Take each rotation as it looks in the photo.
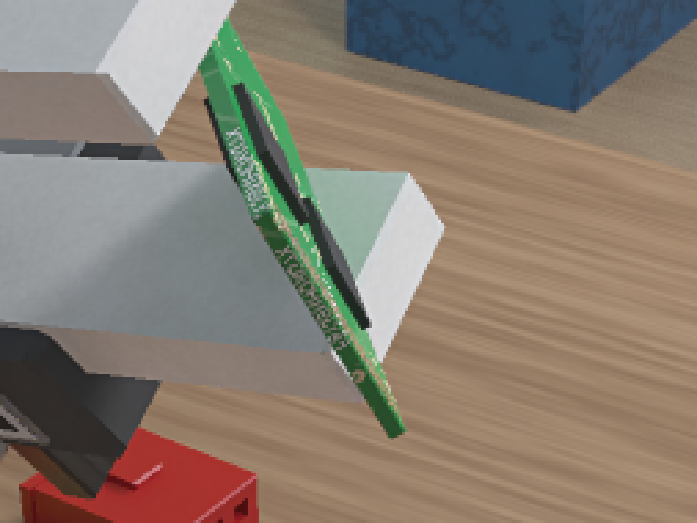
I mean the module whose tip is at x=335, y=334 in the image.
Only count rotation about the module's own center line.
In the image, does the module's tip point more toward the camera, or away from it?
toward

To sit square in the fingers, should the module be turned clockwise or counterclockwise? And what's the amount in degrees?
5° counterclockwise

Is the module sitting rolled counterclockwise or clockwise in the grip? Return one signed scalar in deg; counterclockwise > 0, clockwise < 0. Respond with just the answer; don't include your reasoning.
-5
